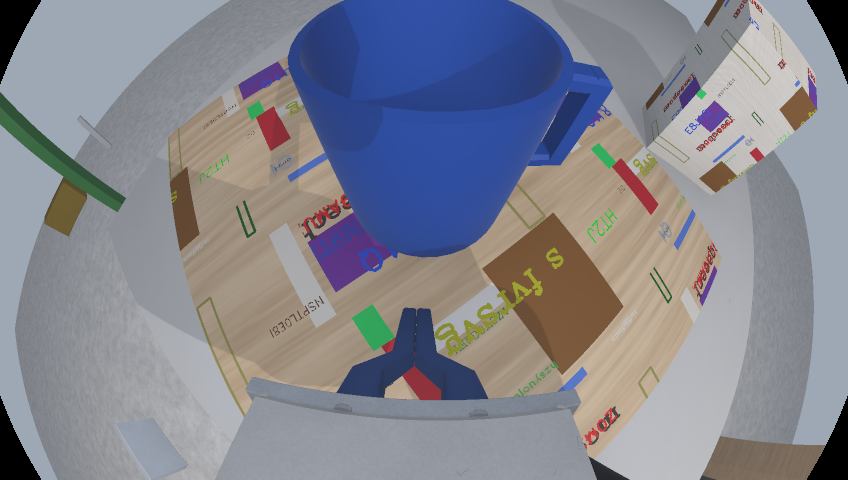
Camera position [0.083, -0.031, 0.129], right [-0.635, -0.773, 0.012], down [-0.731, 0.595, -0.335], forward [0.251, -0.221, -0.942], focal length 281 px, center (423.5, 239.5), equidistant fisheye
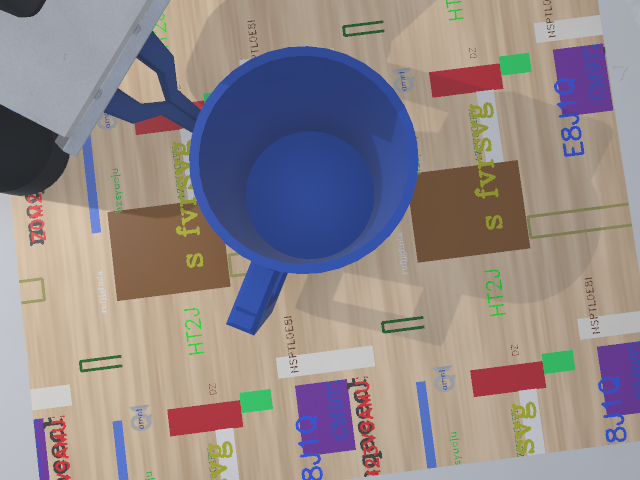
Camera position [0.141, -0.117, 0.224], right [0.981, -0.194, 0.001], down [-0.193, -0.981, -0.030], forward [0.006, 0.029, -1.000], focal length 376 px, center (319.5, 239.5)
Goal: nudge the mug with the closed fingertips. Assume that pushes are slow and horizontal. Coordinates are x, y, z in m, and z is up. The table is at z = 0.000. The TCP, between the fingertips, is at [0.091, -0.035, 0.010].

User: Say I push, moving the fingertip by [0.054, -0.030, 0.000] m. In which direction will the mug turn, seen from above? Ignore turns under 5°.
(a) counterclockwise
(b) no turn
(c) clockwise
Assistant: c

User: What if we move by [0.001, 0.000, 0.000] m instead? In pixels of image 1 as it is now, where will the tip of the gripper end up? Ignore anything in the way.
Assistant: [414, 314]
